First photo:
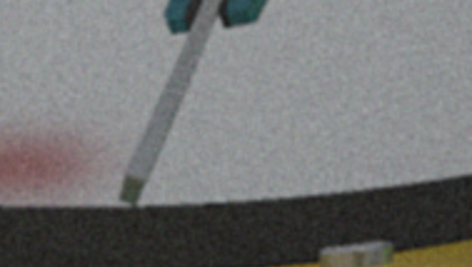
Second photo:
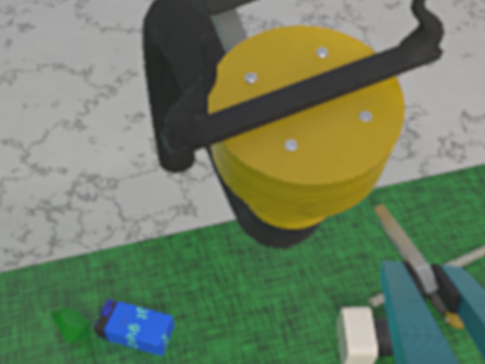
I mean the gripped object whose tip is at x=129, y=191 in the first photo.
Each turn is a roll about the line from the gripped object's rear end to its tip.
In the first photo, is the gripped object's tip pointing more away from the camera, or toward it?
Toward
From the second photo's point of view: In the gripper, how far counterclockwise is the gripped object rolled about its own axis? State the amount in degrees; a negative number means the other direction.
31
